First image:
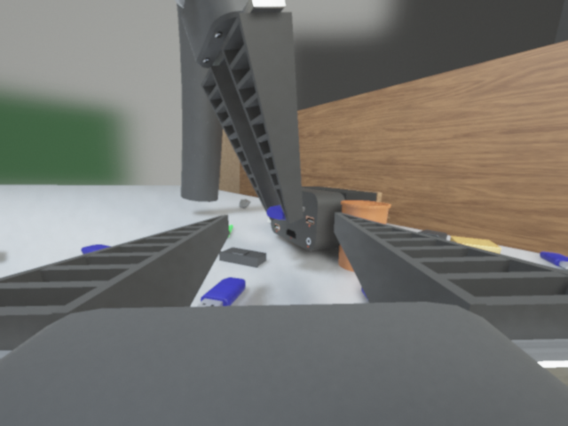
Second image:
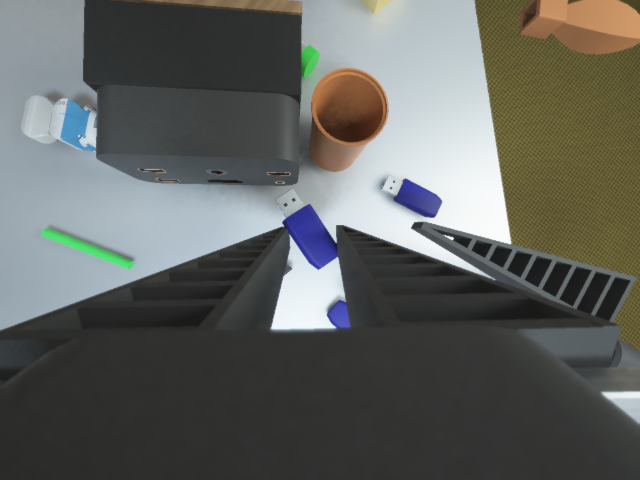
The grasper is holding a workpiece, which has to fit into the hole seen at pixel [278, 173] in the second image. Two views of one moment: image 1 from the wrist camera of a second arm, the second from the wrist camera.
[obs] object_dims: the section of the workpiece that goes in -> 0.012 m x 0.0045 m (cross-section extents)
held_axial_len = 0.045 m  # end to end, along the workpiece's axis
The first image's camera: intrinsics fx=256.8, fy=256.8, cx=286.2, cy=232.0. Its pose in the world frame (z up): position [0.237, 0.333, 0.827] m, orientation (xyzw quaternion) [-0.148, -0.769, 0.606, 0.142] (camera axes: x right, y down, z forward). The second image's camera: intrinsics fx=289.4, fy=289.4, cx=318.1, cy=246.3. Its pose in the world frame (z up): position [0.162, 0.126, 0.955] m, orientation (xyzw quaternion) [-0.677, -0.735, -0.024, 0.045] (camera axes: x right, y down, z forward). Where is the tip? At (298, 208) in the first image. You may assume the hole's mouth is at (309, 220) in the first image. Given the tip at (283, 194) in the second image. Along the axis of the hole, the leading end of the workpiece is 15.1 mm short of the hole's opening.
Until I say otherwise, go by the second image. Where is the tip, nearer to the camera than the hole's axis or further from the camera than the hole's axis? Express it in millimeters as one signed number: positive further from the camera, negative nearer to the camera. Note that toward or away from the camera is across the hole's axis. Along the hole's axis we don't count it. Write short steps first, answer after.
The second image: tip at (283, 194), hole at (278, 173)
The first image: tip at (298, 208), hole at (309, 220)
Let g be the gap along the axis, d the offset away from the second image's camera, and s the offset to the right in the second image
s ≈ 2.7 mm
In the second image it looks 11.1 mm out along the axis: 0.96 g + 0.27 d = 11.1
In the first image it looks -11.9 mm across the axis (down is positive): 0.97 d + 0.24 s = -11.9
Solving: g = 15.2 mm, d = -12.9 mm
Final answer: -12.9
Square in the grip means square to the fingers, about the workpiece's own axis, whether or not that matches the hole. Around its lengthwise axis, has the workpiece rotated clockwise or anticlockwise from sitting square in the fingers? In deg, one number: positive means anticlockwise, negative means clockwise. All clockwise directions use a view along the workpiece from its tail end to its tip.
-14
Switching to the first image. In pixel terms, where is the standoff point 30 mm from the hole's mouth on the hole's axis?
(282, 221)
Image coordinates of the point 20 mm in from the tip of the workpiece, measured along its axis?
(289, 210)
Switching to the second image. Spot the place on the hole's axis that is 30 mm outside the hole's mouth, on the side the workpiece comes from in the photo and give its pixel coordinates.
(278, 223)
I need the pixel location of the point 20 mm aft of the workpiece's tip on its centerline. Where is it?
(303, 224)
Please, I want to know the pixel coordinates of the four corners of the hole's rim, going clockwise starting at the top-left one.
(267, 172), (289, 172), (289, 175), (268, 174)
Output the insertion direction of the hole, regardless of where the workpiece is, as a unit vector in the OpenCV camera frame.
[0.00, -1.00, 0.03]
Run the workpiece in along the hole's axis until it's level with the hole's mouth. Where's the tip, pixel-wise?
(283, 167)
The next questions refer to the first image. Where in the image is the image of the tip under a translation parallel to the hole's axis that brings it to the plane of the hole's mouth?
(312, 207)
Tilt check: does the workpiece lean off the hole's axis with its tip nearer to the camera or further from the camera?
Further
